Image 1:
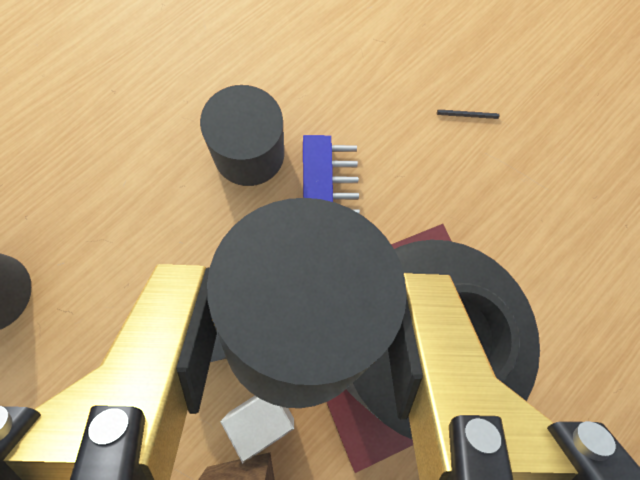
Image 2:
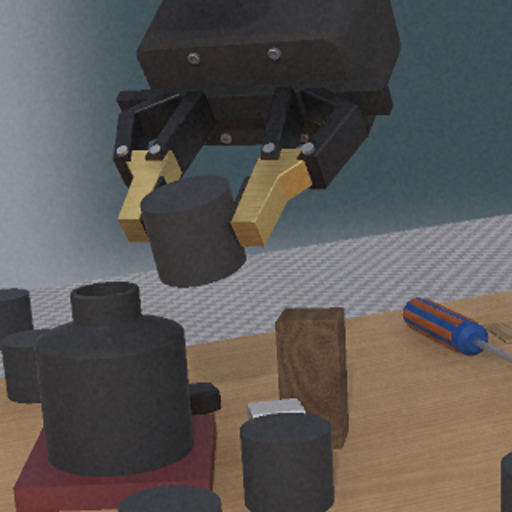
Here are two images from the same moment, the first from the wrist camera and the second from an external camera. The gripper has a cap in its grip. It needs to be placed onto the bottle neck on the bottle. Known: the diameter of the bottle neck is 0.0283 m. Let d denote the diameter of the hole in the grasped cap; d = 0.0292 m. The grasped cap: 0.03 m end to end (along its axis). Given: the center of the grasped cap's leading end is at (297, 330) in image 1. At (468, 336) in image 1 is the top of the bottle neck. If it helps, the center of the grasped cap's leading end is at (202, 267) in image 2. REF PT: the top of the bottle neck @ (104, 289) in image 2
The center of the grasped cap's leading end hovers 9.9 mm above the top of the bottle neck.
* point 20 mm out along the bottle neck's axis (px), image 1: (505, 334)
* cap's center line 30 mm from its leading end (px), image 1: (309, 282)
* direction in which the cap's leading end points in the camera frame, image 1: [-0.11, 0.46, 0.88]
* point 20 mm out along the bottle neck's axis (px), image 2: (99, 240)
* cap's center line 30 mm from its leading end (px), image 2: (184, 194)
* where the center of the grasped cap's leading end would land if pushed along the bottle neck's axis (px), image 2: (204, 292)
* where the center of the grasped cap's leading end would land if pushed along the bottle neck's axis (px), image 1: (296, 331)
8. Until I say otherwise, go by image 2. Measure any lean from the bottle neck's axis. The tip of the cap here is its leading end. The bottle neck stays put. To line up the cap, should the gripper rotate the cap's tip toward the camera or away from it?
Rotate the tip 11° toward the camera.
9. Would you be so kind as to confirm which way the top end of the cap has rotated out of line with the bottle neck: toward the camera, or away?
Toward
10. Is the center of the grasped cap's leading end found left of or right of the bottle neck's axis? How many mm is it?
right, 38.9 mm
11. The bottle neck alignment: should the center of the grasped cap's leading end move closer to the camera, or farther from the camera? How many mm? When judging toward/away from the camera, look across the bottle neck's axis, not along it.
farther, 22.1 mm
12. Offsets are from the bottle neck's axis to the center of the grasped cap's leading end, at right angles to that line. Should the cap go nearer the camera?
No
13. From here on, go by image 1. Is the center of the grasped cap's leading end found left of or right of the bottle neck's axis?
left
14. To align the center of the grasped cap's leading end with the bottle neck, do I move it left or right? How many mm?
right, 44.7 mm
